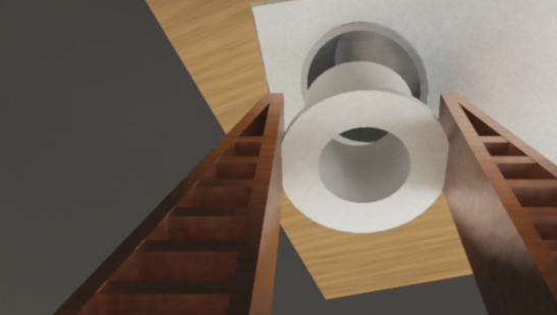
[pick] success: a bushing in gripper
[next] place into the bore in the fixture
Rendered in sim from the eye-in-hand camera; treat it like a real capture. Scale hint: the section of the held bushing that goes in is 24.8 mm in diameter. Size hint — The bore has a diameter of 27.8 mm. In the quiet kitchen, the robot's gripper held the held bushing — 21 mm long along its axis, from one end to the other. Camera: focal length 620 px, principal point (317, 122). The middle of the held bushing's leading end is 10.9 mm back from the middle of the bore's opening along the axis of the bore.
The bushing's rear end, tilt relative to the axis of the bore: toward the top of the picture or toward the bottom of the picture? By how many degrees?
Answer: 11° down
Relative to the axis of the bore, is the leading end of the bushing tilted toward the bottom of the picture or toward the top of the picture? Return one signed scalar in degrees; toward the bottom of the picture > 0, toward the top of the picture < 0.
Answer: -11
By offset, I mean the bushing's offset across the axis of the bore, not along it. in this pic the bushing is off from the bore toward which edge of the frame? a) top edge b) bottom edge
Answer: b
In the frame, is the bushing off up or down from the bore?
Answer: down
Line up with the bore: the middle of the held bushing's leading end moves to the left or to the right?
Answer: Left
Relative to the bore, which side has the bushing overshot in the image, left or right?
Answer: Right
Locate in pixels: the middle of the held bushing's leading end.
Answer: (358, 111)
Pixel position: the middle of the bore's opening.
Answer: (362, 88)
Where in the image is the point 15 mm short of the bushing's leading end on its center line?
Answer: (362, 148)
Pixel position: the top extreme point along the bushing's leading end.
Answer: (360, 61)
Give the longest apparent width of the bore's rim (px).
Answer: 116
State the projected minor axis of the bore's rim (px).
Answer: 108
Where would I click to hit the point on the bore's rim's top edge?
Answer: (363, 30)
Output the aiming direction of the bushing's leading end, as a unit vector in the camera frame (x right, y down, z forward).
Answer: [0.00, -0.52, 0.86]
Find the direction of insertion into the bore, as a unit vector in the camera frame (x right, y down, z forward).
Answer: [0.29, -0.32, 0.90]
